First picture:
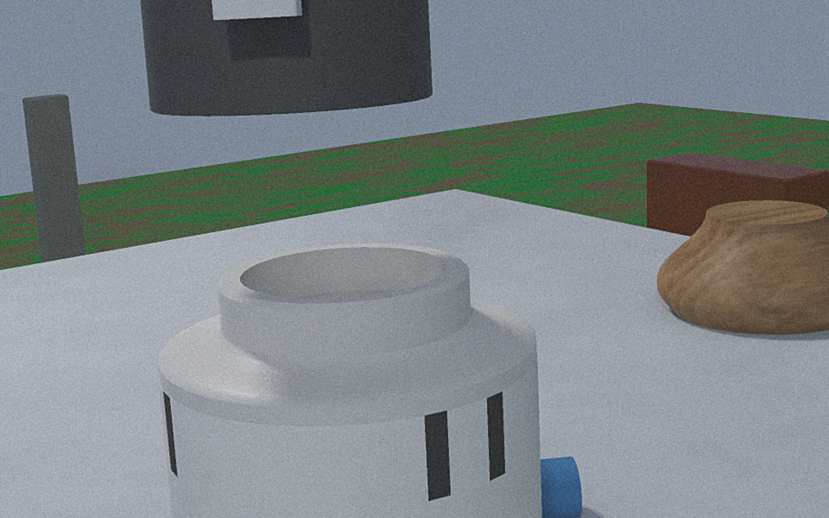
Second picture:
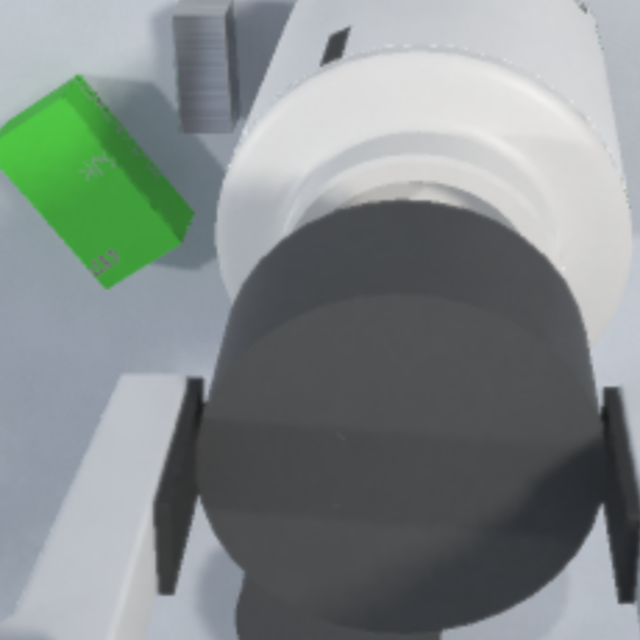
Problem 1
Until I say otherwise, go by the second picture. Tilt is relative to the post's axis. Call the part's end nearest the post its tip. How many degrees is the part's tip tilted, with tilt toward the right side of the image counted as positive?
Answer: -2°
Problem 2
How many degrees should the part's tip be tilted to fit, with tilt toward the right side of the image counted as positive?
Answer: 2°
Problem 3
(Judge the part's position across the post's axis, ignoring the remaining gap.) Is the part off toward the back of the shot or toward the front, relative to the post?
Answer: Toward the front
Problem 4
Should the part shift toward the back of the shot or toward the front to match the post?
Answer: Toward the back
